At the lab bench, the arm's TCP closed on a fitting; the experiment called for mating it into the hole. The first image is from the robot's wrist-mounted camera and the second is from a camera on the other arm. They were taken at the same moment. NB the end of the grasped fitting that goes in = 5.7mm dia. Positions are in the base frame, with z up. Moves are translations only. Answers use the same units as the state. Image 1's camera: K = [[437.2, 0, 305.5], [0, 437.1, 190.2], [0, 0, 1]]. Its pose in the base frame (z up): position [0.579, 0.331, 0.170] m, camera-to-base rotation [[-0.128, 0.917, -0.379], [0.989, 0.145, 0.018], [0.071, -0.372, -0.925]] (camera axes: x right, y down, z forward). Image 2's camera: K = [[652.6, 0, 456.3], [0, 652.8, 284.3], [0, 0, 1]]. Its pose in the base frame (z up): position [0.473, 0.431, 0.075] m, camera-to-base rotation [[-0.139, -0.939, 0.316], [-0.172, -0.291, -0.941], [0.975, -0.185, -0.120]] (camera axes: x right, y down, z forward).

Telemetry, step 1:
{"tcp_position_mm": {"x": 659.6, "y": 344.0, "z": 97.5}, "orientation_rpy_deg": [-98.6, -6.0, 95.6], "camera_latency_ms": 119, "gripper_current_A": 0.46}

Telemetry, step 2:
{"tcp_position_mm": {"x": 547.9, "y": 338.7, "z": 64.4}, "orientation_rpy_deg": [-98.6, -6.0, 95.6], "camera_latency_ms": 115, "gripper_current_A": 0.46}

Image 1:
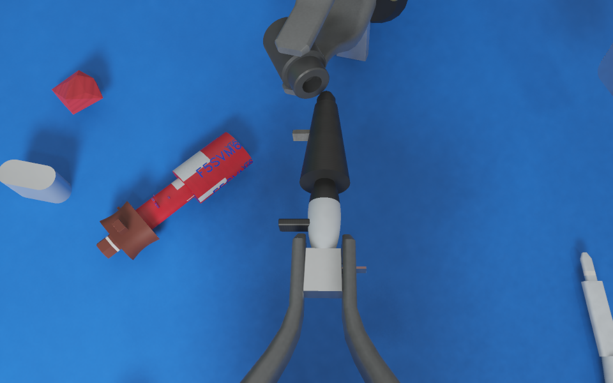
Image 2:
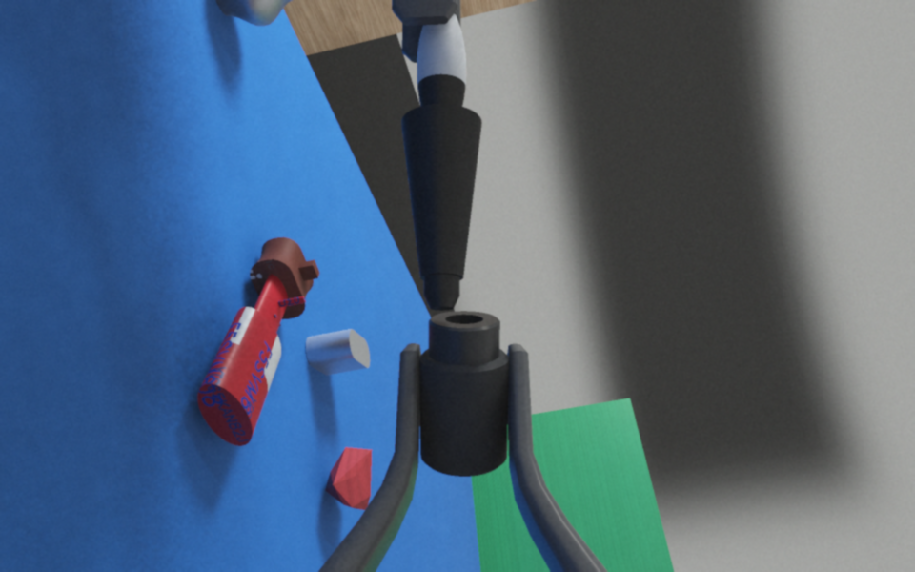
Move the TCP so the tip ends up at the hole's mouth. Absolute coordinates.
{"x": 546.9, "y": 334.1, "z": 67.0}
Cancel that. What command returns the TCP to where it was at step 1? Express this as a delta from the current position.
{"x": 111.7, "y": 5.3, "z": 33.1}
